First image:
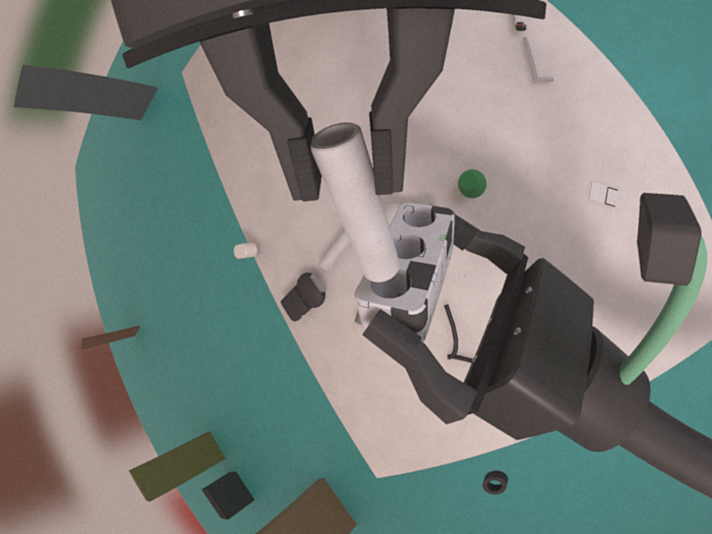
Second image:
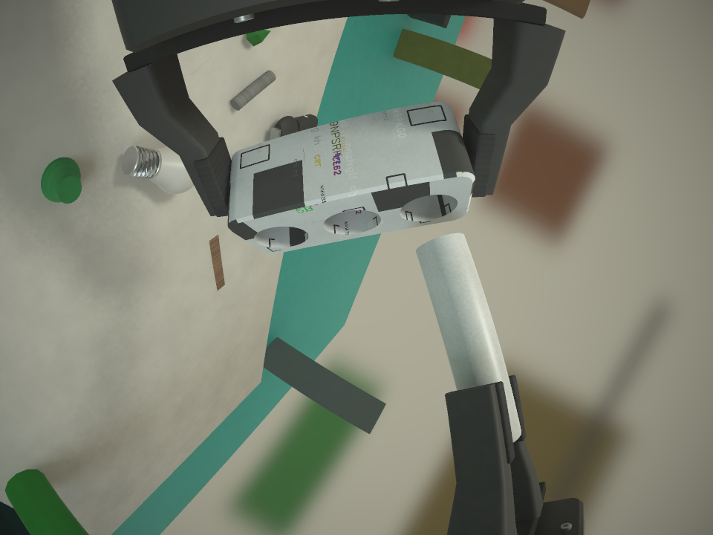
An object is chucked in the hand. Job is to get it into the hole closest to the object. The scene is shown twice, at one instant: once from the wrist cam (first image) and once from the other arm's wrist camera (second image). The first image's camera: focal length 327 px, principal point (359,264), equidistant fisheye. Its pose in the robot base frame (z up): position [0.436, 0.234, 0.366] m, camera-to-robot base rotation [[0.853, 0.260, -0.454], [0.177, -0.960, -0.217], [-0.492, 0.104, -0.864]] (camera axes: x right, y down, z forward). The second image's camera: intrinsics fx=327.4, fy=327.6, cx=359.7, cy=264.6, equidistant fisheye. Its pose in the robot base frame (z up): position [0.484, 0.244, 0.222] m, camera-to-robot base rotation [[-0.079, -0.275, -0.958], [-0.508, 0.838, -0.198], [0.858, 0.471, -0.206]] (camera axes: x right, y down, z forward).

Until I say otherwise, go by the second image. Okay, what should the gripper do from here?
Swing the object's rear end 8° left and 4° towards the camera, pivoting on its tip. Shift the object 1.4 mm left and 3.6 mm towards the camera. Then push it straight in.
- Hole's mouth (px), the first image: (390,282)
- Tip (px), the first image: (381,266)
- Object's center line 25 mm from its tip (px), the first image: (369,232)
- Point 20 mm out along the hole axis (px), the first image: (387,255)
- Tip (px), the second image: (440,243)
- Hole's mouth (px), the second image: (428,208)
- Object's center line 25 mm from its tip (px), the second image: (461,309)
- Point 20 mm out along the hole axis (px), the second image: (439,260)
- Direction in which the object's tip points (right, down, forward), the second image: [-0.26, -0.93, 0.25]
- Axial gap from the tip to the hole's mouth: 13.0 mm
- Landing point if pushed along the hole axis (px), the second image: (433,211)
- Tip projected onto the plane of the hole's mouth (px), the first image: (383,283)
